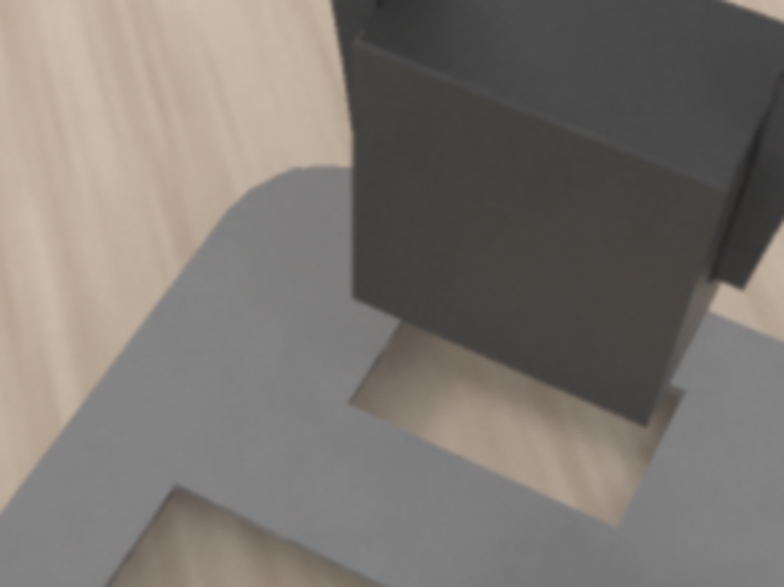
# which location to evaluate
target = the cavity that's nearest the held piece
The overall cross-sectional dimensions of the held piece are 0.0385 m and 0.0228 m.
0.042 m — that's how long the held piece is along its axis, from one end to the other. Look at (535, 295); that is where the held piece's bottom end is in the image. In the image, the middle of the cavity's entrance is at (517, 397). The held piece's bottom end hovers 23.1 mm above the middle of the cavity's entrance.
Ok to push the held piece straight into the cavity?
Yes. It's lined up and straight, so push it straight in.
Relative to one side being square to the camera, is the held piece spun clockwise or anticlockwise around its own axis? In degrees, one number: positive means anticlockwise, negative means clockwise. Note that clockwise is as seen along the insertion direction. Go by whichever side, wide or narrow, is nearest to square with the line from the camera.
-16
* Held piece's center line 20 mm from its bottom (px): (556, 185)
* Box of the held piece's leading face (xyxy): [356, 177, 714, 426]
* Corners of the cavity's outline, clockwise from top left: (427, 279), (686, 390), (616, 527), (347, 403)
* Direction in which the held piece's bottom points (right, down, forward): [0.00, 0.48, 0.88]
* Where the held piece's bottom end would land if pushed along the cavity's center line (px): (517, 397)
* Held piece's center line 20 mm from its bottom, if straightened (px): (555, 185)
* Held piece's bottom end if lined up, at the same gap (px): (536, 294)
